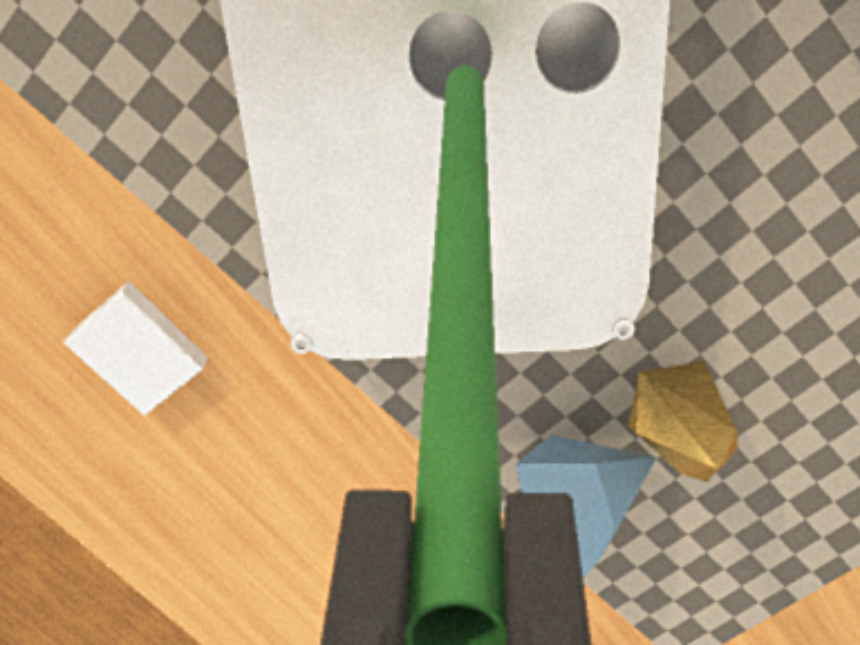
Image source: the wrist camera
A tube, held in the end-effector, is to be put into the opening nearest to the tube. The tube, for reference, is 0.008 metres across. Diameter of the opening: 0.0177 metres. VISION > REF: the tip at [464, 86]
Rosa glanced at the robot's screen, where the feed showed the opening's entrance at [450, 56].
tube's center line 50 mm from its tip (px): [463, 166]
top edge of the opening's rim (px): [451, 10]
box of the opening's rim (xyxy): [408, 10, 492, 100]
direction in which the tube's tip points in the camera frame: [0.03, -0.62, 0.78]
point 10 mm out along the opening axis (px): [449, 69]

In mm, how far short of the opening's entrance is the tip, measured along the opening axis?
Unclear when looking along the axis: roughly 0 to 12 mm. A side view would settle it.
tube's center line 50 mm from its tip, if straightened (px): [463, 166]
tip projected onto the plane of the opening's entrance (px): [465, 76]

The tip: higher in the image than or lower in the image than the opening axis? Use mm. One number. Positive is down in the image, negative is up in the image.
4

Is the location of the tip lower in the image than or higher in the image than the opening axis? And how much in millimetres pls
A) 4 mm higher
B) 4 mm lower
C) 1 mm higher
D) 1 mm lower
B
